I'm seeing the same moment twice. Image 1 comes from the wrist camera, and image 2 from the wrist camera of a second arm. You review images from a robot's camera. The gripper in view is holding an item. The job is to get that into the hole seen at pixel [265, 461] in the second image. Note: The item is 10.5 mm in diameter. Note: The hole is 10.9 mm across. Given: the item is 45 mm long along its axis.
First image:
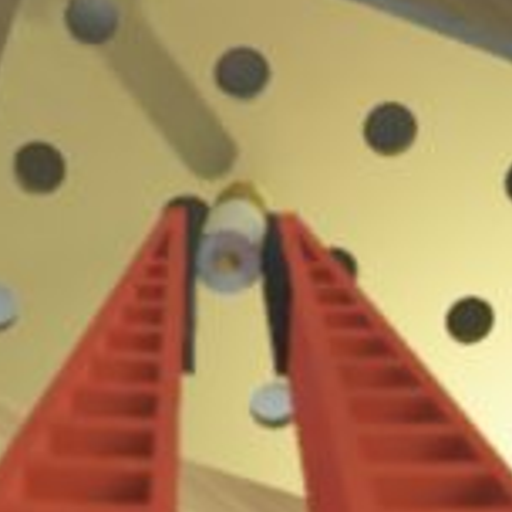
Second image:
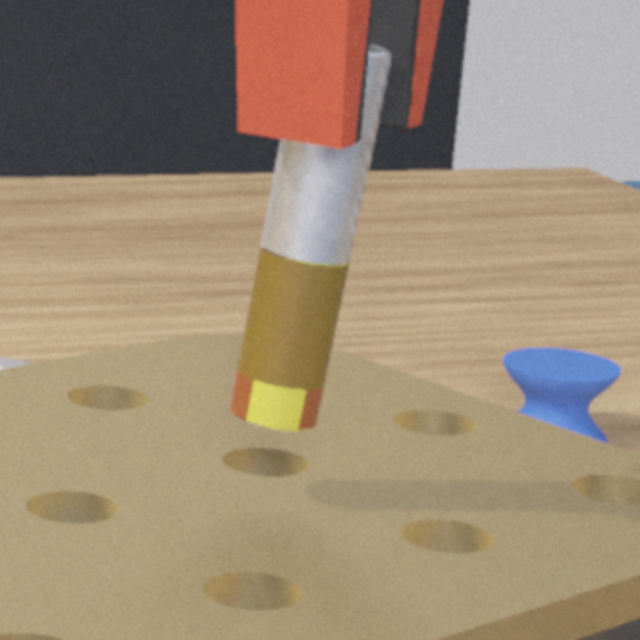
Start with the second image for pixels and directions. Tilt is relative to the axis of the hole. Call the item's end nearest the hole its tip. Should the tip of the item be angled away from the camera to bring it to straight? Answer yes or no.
yes
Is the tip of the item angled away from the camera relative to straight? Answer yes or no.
no
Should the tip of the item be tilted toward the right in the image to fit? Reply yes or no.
yes
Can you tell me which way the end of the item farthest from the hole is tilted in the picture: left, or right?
Right
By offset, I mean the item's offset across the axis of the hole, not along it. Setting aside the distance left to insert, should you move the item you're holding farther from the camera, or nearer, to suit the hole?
Farther
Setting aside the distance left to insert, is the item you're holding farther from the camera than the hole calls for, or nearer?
Nearer
